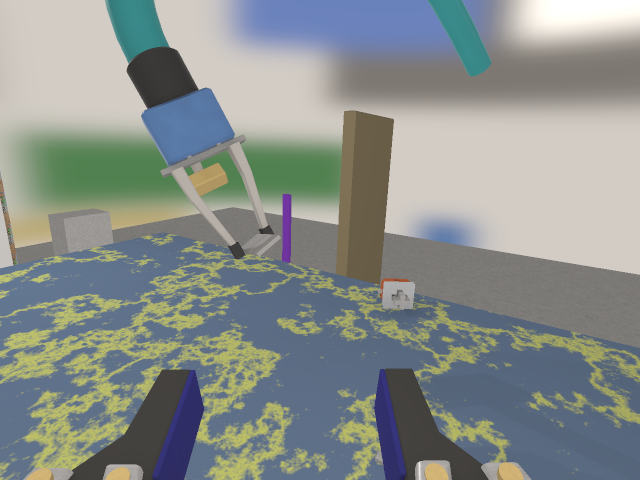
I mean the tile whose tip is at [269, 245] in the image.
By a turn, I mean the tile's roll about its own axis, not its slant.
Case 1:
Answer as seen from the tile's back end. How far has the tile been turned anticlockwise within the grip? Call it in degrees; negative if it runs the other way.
-11
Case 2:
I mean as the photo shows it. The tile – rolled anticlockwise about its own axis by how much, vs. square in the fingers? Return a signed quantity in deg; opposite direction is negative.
11
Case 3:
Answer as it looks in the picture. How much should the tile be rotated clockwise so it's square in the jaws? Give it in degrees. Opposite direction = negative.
11
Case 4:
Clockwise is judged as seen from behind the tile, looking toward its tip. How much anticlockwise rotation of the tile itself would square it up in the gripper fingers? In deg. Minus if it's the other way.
11
